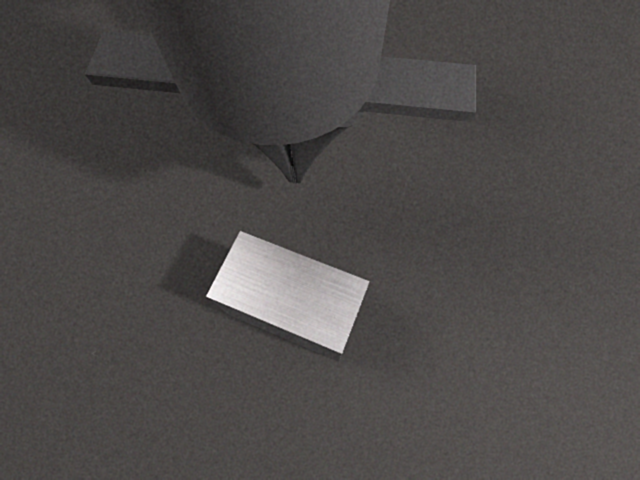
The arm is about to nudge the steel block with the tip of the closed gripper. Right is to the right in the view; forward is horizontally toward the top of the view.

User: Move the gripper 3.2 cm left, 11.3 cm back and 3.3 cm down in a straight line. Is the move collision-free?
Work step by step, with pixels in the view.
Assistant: Path of the gripper's tip: (295, 179) to (230, 412)
Height above the table: 3.2 cm to -0.1 cm
After 3.7 cm, a finger hits the steel block at (224, 226).
Answer: No.
